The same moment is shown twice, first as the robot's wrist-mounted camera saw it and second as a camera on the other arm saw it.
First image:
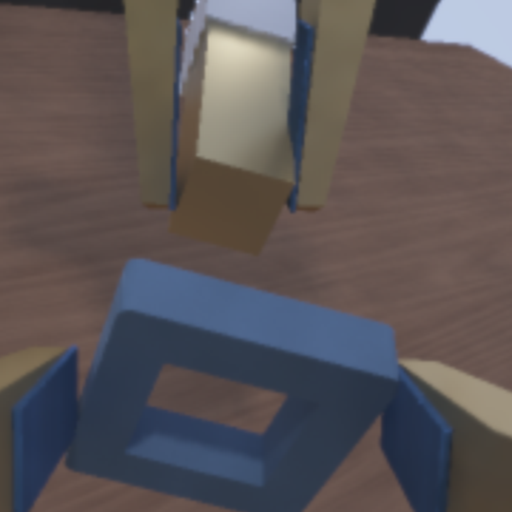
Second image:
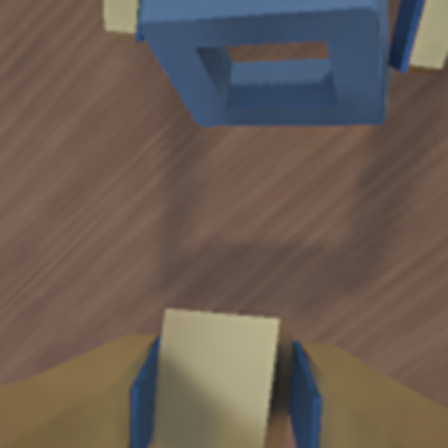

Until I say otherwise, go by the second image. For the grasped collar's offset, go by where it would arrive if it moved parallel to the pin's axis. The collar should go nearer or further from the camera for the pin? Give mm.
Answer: Further, 3.7 mm.
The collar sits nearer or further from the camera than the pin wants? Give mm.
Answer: Nearer, 3.7 mm.
